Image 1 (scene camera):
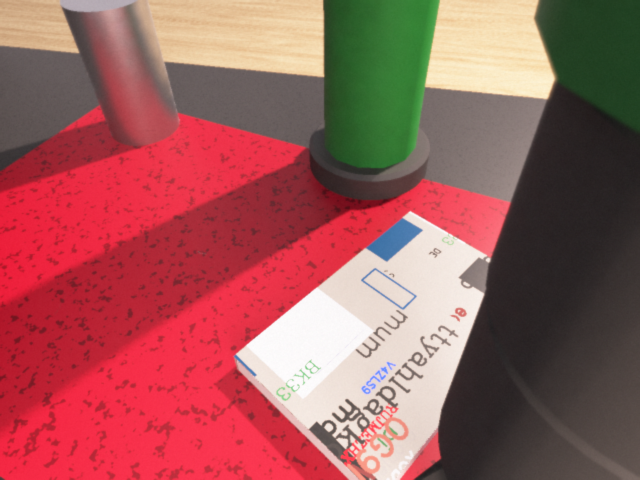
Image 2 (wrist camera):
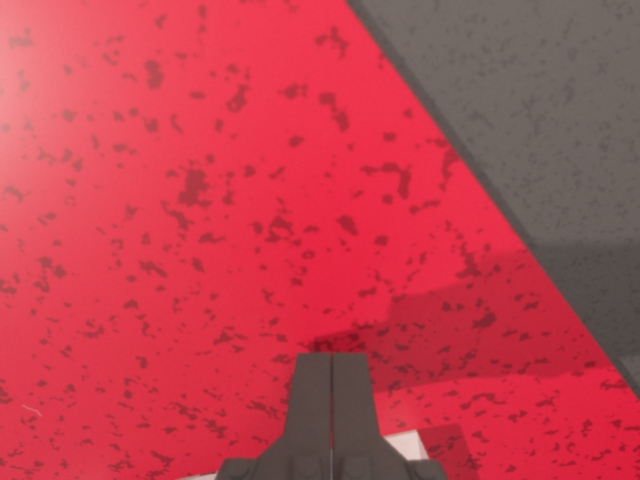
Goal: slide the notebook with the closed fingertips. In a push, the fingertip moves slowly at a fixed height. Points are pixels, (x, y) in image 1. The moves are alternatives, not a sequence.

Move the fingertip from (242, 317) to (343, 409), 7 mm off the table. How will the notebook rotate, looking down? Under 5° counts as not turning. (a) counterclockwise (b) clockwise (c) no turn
a

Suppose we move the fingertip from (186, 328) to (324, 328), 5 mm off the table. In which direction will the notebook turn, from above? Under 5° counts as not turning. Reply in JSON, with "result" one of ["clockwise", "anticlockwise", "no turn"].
{"result": "anticlockwise"}

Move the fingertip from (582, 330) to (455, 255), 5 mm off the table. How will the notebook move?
It slides, and turns counterclockwise by about 30° (seen from above).

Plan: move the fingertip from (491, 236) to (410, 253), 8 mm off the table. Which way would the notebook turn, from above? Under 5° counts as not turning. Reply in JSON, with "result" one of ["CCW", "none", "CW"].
{"result": "CCW"}

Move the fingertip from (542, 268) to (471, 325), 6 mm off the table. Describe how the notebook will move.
It slides, and turns clockwise by about 15° (seen from above).

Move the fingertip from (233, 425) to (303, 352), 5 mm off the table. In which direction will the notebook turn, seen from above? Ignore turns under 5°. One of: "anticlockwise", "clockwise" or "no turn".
clockwise

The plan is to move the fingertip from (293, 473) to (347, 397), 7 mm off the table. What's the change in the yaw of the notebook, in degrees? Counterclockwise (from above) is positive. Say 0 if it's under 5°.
0

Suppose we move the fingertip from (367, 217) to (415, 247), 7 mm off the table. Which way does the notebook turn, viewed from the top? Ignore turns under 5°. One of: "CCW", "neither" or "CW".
CW

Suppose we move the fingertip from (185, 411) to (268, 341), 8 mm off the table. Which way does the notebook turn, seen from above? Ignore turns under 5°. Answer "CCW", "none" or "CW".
CW

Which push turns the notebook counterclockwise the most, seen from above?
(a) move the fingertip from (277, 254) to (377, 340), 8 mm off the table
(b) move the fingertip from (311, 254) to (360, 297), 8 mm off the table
(a)
